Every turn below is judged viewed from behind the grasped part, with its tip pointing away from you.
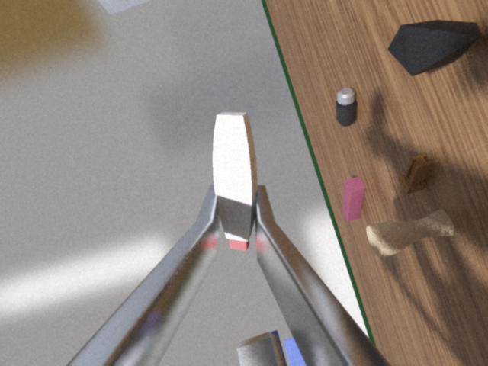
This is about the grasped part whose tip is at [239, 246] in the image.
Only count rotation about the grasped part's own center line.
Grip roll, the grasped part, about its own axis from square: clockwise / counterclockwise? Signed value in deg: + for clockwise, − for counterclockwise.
17
